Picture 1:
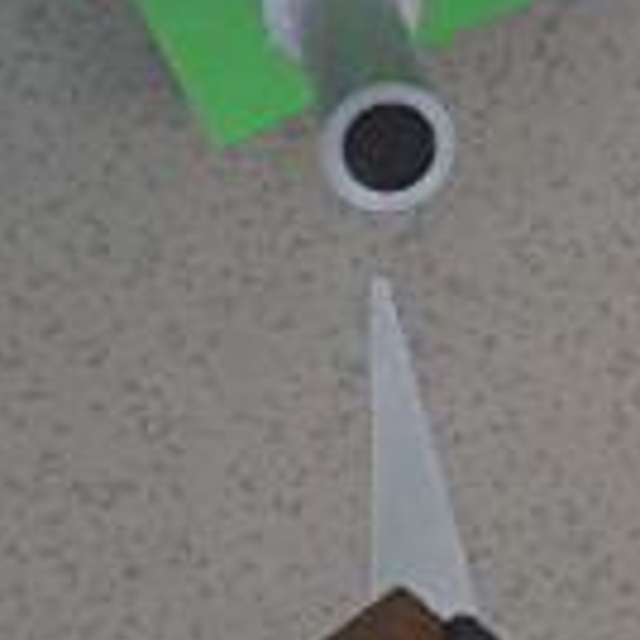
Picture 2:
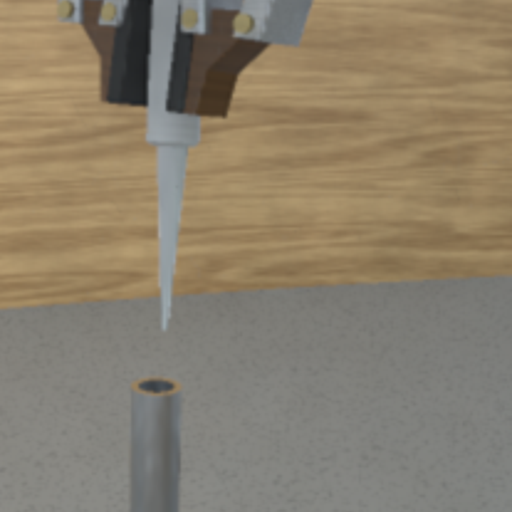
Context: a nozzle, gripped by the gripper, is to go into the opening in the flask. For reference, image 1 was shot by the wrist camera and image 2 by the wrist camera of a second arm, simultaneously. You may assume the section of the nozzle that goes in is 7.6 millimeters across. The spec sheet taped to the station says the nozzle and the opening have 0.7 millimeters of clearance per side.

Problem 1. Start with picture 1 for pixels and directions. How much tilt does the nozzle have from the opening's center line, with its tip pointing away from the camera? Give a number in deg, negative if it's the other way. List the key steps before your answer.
If it were straight, the nozzle would be seen about 26° from end-on
It's seen about 34° from end-on
Its back end leans 34 - 26 = 8° away from the camera, so its tip points towards the camera
Answer: -8
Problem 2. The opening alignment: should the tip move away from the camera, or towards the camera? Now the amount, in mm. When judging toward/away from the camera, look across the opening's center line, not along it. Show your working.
Picture 1: tip at (379, 283), opening at (389, 147)
Picture 2: tip at (164, 329), opening at (156, 386)
Let g be the gap along the axis, d the offset away from picture 1's camera, and s the offset to the right in picture 1
s ≈ -4.2 mm
In picture 1 it looks 10.6 mm out along the axis: 0.37 g + 0.93 d + 0.03 s = 10.6
In picture 2 it looks 13.8 mm out along the axis: 0.94 g + 0.33 d - 0.12 s = 13.8
Solving: g = 11.7 mm, d = 6.9 mm
Answer: Towards, 6.9 mm
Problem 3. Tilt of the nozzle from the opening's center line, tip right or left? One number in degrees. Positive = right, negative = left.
4
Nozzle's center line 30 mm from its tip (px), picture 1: (413, 530)
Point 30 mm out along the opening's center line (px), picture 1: (437, 294)
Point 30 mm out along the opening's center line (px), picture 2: (158, 265)
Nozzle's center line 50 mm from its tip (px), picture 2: (173, 123)
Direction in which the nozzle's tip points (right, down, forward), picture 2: [-0.05, 0.96, 0.28]
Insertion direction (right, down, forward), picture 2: [-0.03, 0.91, 0.41]
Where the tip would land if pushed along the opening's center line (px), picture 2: (163, 375)
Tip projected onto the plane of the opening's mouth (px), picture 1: (364, 228)
